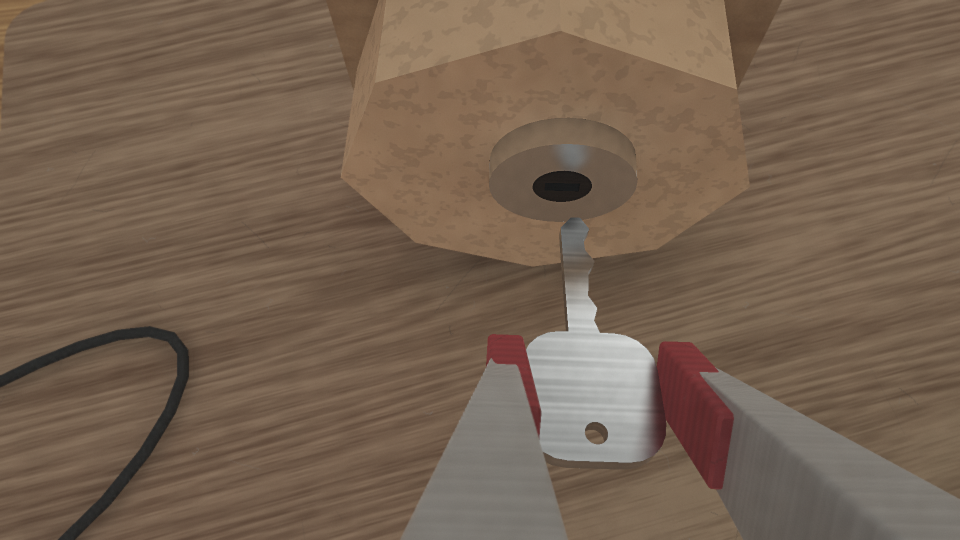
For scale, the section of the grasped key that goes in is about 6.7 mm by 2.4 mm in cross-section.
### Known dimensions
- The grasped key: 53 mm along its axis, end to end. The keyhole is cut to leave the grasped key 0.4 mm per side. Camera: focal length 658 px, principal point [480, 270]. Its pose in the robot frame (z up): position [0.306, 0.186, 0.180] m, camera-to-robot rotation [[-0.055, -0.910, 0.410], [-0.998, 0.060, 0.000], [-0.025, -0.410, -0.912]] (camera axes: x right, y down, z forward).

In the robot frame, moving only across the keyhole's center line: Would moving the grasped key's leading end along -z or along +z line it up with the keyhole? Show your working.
Move right ≈ -2.5 mm, along [-0.10, -0.99, 0.10]
Move farther from the camera ≈ -3.3 mm, along [-0.01, -0.10, -0.99]
z: -2.5 × 0.1 + -3.3 × -0.99 = 3.0 mm
Answer: +z
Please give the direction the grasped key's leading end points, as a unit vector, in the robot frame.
[0.98, -0.06, -0.21]
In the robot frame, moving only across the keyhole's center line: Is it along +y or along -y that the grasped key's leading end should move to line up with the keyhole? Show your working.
Move right ≈ -2.5 mm, along [-0.10, -0.99, 0.10]
Move farther from the camera ≈ -3.3 mm, along [-0.01, -0.10, -0.99]
y: -2.5 × -0.99 + -3.3 × -0.1 = 2.8 mm
Answer: +y
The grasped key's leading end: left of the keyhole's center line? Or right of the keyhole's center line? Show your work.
Leading end at [574, 221], keyhole at [562, 186]
Gap along the axis ≈ 6.7 mm
Pushed straight in, it lands at [574, 194]
Its miss has a component of 11.8 px right
Scale that way ≈ 4.66 px/mm
Offset = 11.8 / 4.66 = 2.5 mm
Answer: right
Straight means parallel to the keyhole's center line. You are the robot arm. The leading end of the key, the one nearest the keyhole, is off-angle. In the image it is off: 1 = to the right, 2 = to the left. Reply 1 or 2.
2
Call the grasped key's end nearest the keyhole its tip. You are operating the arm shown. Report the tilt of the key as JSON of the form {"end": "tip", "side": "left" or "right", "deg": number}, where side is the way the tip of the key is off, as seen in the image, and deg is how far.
{"end": "tip", "side": "left", "deg": 3}
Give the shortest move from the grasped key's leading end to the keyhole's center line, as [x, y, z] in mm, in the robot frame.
[0.3, 2.8, 3.0]
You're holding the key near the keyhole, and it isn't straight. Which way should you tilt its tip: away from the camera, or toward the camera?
toward
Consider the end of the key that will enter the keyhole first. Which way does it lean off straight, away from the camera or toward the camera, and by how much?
Away from the camera, 12°
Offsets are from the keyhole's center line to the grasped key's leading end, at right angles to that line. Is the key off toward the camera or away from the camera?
away from the camera
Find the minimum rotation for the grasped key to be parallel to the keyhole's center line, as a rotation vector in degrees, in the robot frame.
[-1, -12, -2]
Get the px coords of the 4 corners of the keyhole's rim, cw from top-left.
[545, 182], [580, 183], [578, 191], [544, 190]
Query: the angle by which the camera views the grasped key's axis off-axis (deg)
50°
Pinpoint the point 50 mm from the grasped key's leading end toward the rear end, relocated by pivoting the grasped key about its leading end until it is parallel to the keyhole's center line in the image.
[578, 461]
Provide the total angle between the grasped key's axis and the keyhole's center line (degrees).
12°
